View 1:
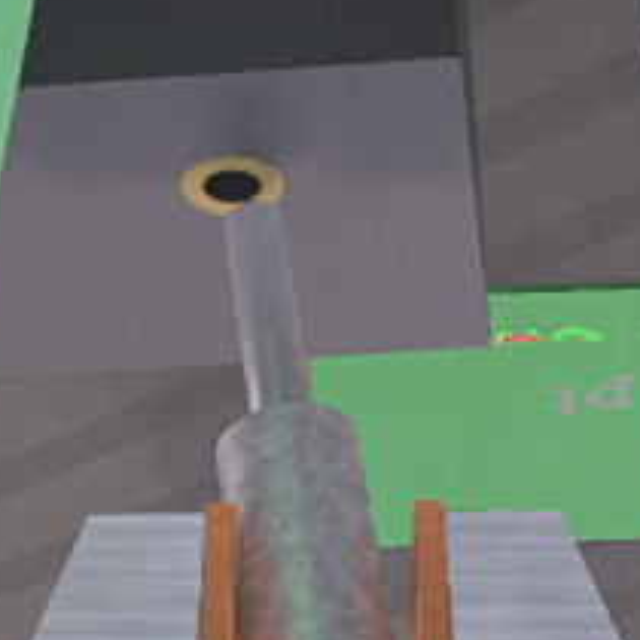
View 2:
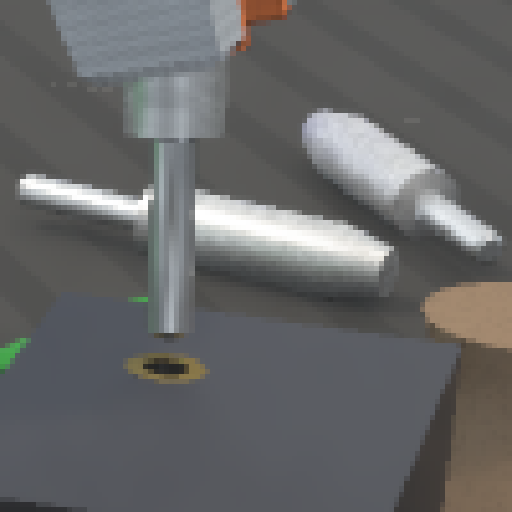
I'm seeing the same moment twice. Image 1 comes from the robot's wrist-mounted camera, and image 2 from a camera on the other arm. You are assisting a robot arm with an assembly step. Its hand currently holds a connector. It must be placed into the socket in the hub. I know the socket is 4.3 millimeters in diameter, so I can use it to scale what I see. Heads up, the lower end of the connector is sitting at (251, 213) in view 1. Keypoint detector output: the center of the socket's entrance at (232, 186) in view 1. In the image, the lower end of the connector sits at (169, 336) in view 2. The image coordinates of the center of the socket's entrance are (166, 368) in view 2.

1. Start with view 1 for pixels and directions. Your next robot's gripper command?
Tilt the connector's rear end 8 degrees left and 6 degrees farther from the camera, pivoting on its tip. Shift the connector 0.0014 m left. Then slide it straight in.
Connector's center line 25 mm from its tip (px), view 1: (302, 548)
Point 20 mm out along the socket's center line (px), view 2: (184, 150)
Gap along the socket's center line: 0.0024 m
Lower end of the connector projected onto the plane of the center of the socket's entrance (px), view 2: (166, 362)
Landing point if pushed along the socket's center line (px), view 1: (252, 183)
